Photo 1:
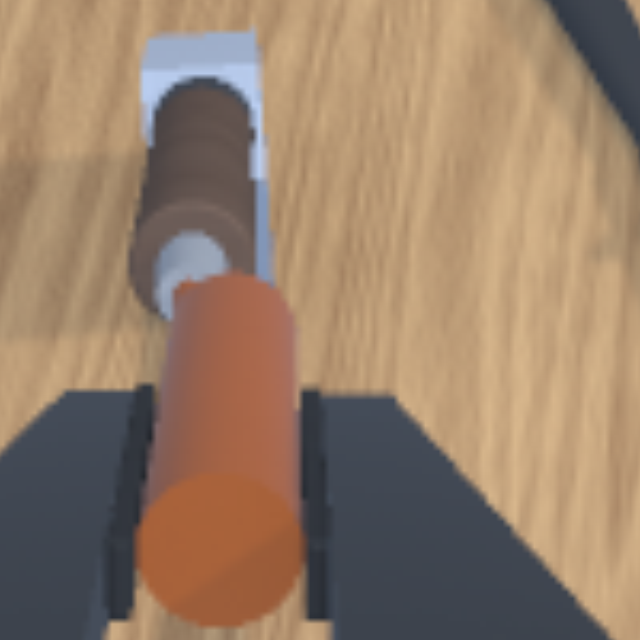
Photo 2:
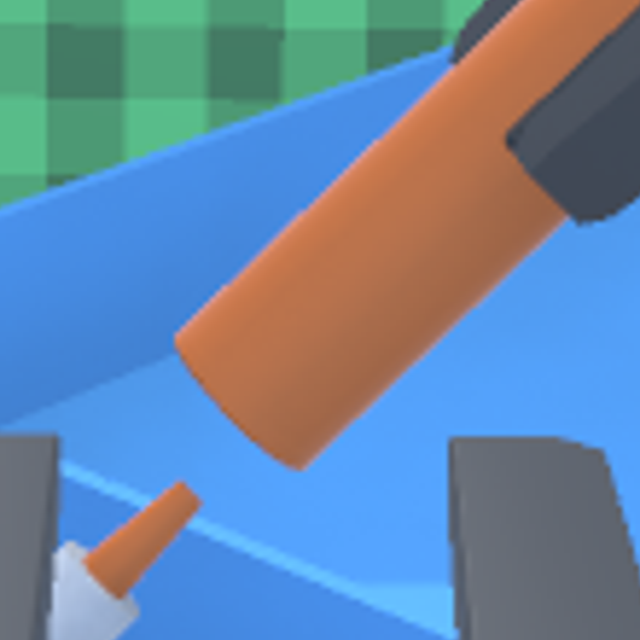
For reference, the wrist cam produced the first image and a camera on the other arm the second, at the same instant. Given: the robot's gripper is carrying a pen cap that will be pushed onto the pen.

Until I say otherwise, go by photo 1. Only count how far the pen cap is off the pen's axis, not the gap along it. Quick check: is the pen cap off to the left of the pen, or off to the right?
It's off to the right.

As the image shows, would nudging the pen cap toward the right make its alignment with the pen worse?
Yes

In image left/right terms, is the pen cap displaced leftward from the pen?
No
